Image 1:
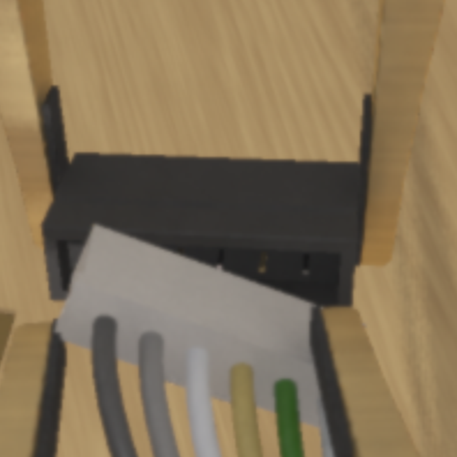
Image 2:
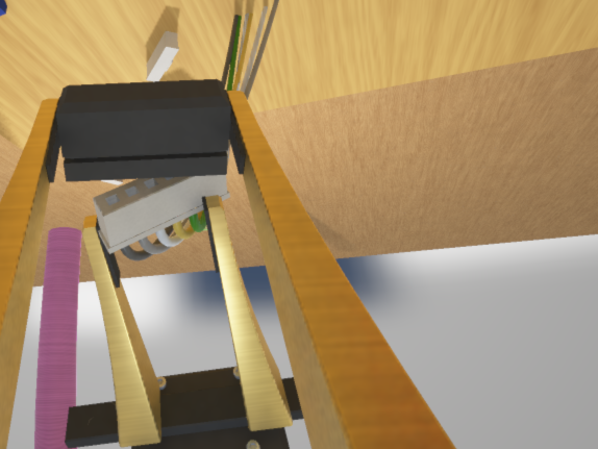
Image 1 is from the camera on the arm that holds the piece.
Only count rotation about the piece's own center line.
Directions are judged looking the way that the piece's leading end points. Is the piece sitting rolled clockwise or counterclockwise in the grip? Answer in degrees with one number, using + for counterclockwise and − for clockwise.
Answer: -24.8
